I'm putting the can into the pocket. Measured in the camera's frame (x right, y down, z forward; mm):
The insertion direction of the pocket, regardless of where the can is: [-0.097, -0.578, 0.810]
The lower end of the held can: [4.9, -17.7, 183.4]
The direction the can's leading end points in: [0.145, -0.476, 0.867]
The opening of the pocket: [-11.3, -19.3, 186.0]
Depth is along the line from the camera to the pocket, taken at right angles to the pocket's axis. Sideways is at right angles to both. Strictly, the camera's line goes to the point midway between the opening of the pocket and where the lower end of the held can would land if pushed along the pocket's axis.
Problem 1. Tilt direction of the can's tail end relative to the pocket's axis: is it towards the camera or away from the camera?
Towards
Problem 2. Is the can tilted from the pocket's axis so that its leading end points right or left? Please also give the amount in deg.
Right, 13°
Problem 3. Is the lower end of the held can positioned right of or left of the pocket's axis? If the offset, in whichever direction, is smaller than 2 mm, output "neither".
Right
